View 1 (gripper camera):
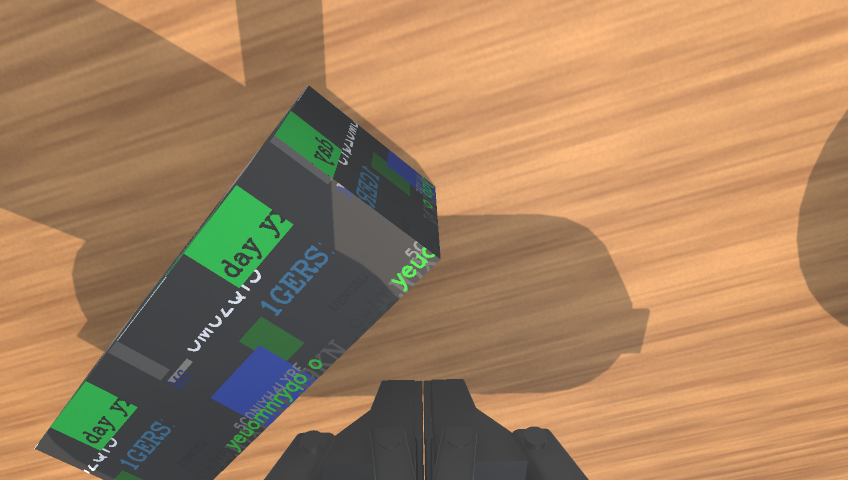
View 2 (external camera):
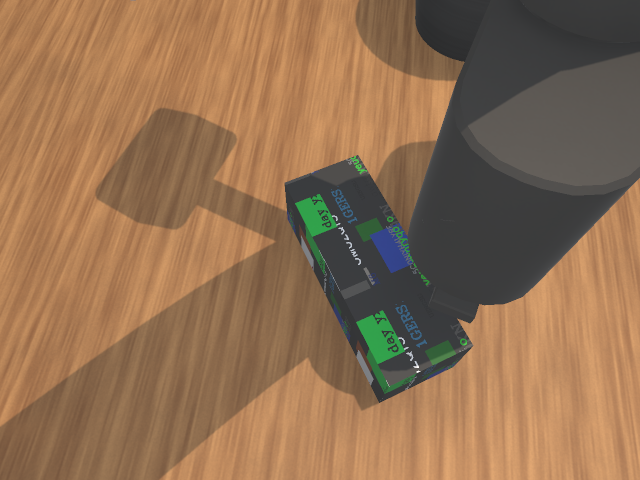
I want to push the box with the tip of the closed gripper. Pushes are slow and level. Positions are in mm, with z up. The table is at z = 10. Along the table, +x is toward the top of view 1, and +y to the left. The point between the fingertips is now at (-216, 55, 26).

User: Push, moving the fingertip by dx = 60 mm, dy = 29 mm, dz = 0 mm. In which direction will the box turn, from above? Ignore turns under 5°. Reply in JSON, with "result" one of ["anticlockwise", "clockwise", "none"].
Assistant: {"result": "anticlockwise"}

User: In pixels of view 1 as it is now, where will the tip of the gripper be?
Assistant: (265, 185)

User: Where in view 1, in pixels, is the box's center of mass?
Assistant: (238, 314)
